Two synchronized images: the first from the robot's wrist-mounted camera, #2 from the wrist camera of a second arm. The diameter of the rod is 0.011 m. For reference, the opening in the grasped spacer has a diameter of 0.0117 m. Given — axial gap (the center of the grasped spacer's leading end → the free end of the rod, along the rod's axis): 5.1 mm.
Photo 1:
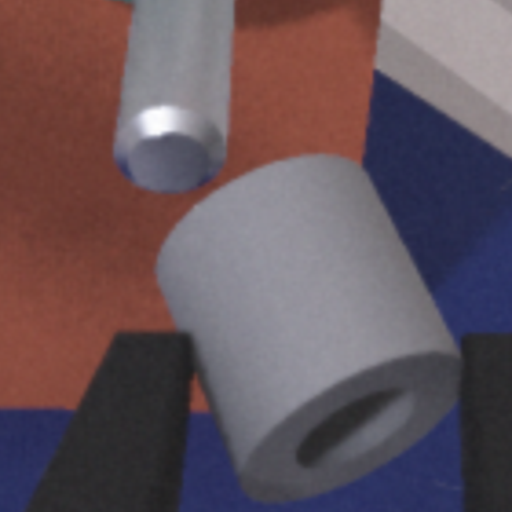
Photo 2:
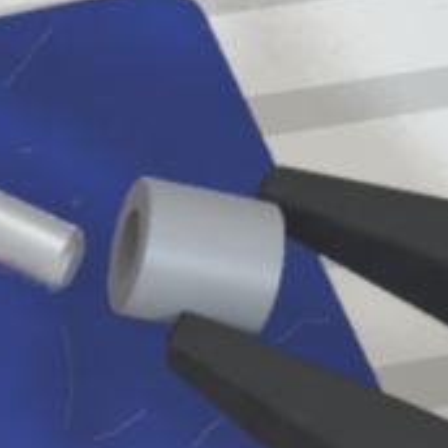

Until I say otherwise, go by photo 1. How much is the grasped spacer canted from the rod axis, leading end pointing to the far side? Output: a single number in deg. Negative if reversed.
-14
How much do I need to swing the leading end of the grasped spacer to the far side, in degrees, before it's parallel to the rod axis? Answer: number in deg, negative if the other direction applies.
14
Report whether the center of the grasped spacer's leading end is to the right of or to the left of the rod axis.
Right
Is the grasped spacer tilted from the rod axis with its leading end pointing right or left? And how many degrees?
24° left
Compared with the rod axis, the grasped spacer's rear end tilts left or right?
Right
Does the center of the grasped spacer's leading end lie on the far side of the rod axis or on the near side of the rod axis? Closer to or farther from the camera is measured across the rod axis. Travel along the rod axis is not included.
Far side
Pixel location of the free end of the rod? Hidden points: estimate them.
[169, 162]
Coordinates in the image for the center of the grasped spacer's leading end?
[263, 227]
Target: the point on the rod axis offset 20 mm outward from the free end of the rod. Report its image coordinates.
[153, 322]
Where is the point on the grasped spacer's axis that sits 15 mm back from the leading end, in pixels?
[326, 362]
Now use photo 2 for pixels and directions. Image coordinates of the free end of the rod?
[73, 265]
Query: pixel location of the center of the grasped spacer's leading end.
[128, 244]
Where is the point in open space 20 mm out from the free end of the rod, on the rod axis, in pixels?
[191, 320]
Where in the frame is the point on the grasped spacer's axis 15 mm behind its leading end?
[218, 262]
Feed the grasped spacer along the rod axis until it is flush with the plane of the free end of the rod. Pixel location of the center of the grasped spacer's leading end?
[99, 231]
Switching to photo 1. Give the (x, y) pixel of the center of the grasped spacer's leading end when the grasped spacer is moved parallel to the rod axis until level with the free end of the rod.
[264, 189]
